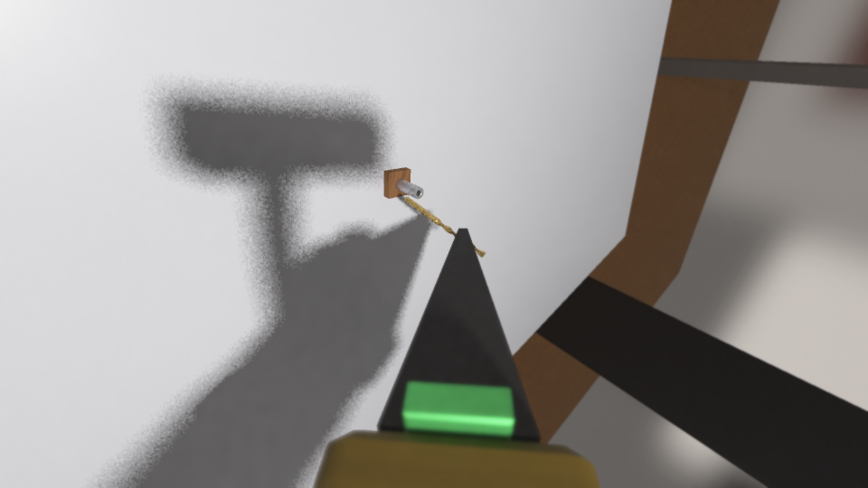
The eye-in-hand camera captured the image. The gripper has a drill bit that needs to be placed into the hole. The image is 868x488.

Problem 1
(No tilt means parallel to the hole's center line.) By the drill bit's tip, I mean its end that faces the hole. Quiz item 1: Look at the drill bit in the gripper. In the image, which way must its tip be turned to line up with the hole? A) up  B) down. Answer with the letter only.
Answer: B
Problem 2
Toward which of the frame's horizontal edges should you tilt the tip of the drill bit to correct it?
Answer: Toward the bottom edge
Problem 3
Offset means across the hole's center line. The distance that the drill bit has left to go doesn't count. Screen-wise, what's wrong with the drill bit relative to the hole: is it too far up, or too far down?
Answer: It's too far down on the screen.
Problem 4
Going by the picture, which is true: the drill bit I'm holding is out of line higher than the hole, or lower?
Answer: lower
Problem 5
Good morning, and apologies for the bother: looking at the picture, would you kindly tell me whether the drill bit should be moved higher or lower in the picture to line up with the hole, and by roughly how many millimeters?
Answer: Higher, by 6 mm
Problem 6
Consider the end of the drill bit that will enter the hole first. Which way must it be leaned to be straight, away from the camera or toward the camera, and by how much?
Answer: Away from the camera, 9°
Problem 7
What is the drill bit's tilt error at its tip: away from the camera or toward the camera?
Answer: The tip is off by 9° toward the camera.
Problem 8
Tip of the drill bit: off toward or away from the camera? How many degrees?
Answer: Toward, 9°
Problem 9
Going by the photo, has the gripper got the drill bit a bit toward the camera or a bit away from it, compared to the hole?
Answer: A bit toward the camera, 7 mm.
